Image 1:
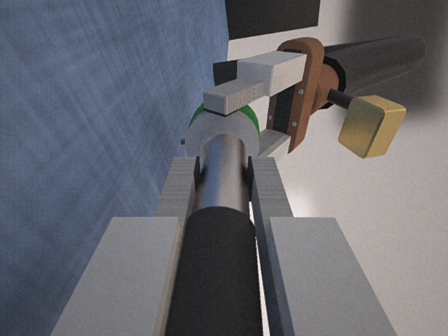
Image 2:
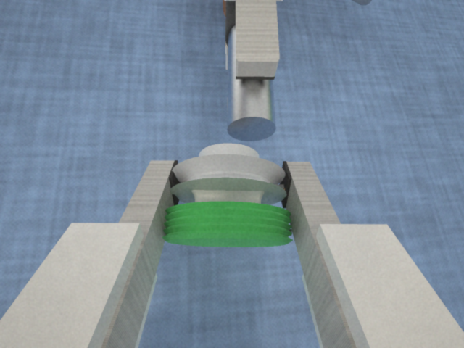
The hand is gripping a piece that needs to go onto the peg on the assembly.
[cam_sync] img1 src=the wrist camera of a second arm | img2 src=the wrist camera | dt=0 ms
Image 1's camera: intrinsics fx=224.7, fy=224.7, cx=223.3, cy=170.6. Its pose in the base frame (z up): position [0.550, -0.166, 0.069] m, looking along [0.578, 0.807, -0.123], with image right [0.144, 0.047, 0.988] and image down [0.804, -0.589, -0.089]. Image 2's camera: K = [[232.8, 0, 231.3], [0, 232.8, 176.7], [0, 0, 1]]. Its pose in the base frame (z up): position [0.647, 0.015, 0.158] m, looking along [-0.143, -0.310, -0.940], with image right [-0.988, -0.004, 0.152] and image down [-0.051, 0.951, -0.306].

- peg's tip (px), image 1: [226, 151]
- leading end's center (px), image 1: [220, 155]
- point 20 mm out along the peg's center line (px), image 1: [227, 136]
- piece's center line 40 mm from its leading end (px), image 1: [224, 131]
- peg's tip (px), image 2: [251, 130]
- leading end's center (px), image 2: [229, 157]
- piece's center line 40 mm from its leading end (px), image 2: [227, 236]
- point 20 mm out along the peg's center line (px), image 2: [252, 166]
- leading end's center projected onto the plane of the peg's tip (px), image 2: [229, 134]
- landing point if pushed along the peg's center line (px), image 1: [219, 166]
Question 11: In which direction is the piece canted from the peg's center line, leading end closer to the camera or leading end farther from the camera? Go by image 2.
farther
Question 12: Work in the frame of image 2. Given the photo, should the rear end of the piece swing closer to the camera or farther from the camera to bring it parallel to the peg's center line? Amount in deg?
farther, 1.8°
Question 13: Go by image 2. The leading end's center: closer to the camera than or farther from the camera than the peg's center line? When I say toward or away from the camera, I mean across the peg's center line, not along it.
farther
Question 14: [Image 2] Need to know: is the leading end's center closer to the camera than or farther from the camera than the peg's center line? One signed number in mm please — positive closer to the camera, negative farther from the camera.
-4.0
